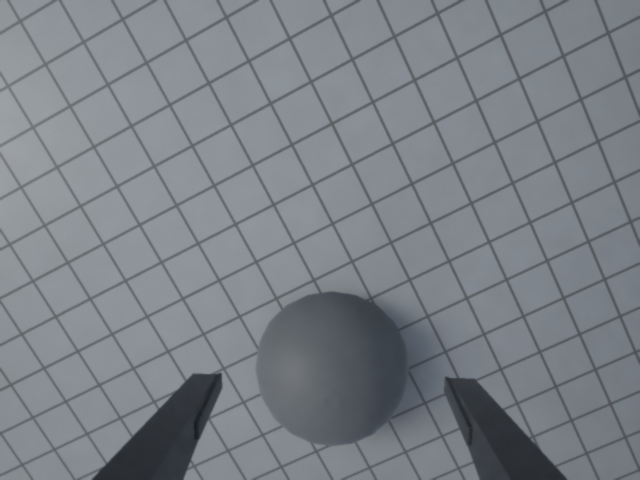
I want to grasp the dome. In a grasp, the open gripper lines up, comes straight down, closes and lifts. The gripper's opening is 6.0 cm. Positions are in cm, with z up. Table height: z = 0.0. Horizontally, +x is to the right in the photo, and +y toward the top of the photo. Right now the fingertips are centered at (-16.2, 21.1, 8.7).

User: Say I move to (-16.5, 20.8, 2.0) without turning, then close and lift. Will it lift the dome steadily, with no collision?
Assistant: No

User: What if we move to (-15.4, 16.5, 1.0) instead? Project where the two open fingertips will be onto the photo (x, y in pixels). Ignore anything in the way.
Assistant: (280, 395) and (419, 398)
